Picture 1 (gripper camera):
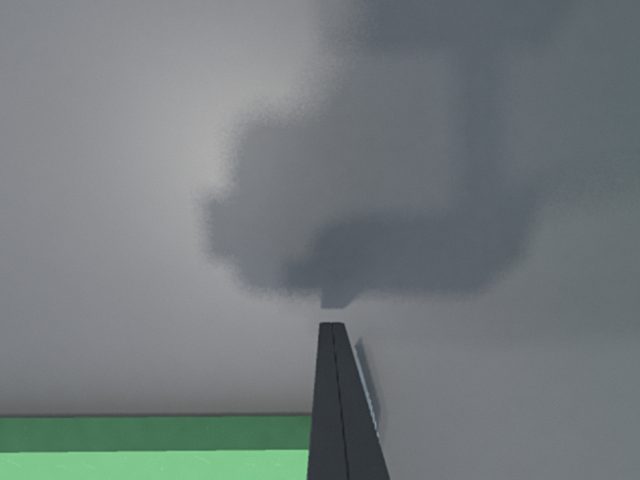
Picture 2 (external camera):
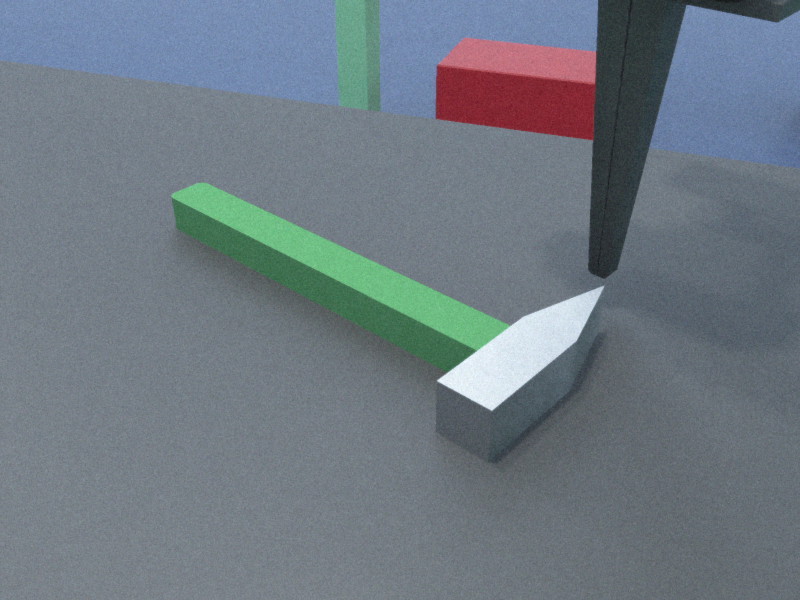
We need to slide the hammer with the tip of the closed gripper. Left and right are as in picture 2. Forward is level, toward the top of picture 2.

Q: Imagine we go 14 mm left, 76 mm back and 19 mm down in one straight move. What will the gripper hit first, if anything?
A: The hammer
